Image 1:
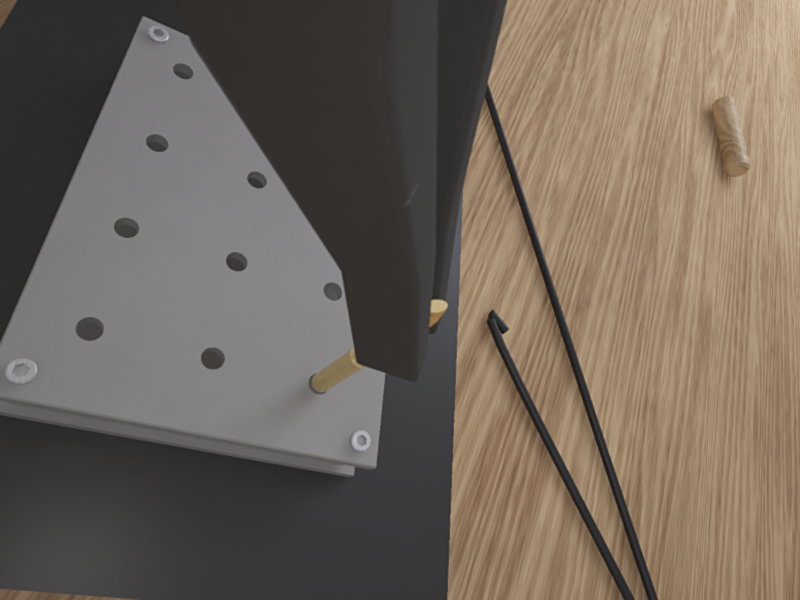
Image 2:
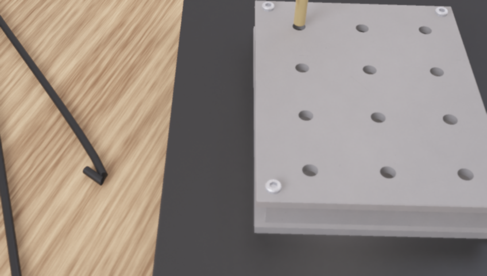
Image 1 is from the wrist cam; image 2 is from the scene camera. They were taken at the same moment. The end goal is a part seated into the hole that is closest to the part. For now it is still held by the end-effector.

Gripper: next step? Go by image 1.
It's lined up and straight, so slide it straight in.

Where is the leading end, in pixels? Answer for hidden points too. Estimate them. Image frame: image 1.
(320, 383)

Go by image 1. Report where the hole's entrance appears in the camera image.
(318, 383)

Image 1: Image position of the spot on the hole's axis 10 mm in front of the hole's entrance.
(333, 372)

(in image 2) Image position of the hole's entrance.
(299, 26)

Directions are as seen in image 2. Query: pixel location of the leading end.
(299, 23)

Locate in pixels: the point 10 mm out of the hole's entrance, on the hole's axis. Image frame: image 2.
(301, 6)

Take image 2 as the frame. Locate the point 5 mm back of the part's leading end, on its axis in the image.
(300, 13)

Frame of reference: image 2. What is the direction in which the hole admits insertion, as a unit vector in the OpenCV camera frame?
[-0.03, 0.69, 0.73]

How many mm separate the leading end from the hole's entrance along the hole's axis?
1.3 mm

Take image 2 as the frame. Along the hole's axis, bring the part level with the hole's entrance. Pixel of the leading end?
(299, 26)

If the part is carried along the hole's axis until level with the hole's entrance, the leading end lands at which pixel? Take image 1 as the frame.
(318, 384)
